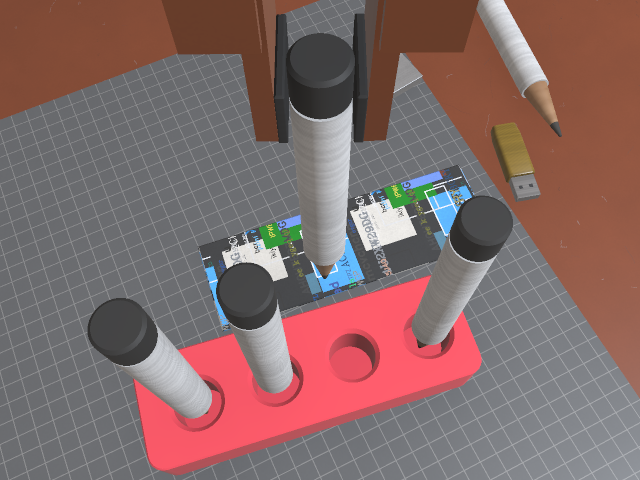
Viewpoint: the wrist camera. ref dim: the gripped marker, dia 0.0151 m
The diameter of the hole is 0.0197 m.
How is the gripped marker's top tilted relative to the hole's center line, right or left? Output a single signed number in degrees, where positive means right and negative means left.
0
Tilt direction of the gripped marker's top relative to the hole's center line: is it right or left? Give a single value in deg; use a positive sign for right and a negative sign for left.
0
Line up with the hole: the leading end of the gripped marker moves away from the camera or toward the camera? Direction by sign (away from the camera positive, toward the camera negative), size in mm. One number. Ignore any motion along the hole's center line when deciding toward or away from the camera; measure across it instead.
-25.8
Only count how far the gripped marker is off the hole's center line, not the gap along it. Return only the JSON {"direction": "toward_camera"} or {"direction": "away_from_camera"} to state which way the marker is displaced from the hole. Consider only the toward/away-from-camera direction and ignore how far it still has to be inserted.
{"direction": "away_from_camera"}
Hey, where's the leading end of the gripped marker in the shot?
(324, 277)
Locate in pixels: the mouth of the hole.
(352, 355)
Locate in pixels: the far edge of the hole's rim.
(353, 332)
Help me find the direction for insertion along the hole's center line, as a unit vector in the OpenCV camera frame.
[0.01, 0.41, 0.91]
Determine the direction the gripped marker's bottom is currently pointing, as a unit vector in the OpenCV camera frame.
[0.02, 0.41, 0.91]
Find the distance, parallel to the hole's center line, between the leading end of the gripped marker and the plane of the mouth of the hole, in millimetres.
Unclear when looking along the axis: about 5 to 33 mm. A side view would settle it.
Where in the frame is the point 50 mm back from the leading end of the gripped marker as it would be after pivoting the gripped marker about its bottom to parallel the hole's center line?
(324, 224)
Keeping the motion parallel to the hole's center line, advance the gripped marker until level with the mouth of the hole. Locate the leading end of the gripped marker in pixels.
(325, 294)
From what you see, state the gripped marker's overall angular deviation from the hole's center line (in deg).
0 deg
